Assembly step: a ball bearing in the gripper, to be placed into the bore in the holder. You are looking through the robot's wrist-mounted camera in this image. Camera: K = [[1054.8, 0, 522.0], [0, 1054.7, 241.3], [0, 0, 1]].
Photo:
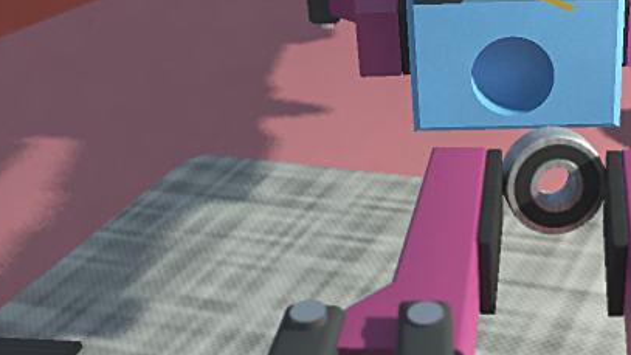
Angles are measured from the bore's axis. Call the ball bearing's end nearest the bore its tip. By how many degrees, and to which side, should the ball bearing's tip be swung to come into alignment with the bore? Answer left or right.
8 degrees, right
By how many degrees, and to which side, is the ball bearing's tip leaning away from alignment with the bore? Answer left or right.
8 degrees, left
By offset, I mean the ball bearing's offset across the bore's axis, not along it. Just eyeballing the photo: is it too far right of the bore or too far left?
It's too far right.
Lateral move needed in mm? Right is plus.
-4 mm
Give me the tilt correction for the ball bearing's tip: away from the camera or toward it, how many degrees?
Toward the camera, 9°
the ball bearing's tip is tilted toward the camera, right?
no
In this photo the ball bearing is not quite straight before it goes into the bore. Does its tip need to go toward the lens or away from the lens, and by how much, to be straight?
Toward the lens, 9°
